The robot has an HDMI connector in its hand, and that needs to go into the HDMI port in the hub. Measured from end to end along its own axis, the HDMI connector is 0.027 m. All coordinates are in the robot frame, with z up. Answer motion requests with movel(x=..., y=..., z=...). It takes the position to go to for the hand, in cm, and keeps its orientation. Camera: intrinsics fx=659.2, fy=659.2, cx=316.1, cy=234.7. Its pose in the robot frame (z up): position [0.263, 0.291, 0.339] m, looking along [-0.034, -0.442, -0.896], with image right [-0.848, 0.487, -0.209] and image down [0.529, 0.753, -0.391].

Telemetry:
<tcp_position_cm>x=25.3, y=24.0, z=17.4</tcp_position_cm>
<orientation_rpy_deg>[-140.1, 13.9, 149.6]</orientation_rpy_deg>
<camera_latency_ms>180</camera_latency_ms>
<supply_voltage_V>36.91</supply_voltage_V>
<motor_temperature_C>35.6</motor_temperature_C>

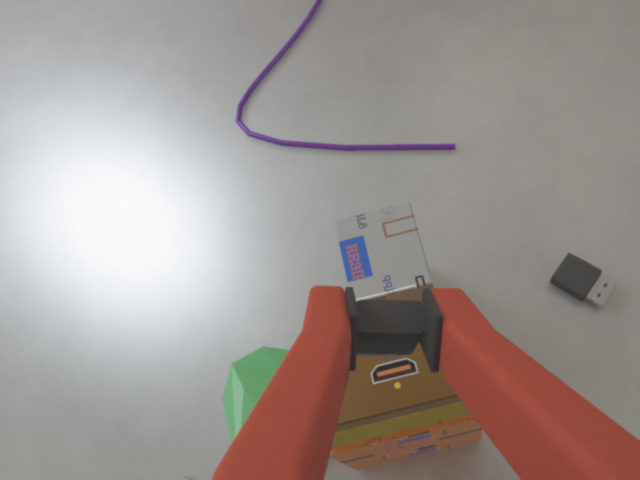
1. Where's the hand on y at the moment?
24.0 cm
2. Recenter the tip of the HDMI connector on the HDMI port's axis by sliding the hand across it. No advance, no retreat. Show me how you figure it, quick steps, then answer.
Now at x=25.3, y=24.0, z=17.4
Move by x=-0.1, y=0.0, z=0.0
x: 25.3 - 0.1 = 25.2
y: 24.0 + 0.0 = 24.0
z: 17.4 + 0.0 = 17.4
Final answer: movel(x=25.2, y=24.0, z=17.4)
